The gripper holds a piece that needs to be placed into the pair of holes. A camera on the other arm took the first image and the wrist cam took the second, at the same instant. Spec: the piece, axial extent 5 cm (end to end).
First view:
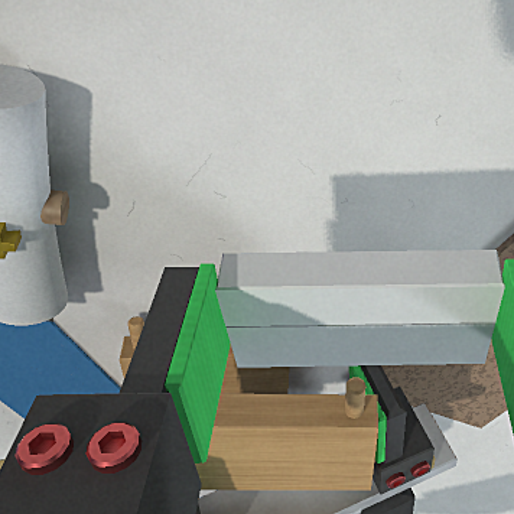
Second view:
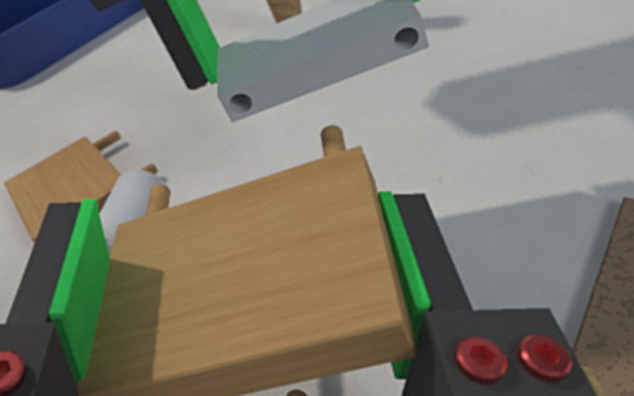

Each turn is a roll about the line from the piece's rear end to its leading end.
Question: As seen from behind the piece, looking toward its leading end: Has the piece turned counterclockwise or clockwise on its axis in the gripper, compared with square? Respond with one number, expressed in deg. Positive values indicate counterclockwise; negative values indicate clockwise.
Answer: 23.5

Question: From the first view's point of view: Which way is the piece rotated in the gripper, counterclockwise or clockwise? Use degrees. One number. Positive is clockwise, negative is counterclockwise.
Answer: 23.5

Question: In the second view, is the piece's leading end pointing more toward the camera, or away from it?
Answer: away

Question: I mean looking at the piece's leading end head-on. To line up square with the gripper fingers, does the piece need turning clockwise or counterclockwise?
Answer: counterclockwise

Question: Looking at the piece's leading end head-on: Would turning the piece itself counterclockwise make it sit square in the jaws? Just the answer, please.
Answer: yes
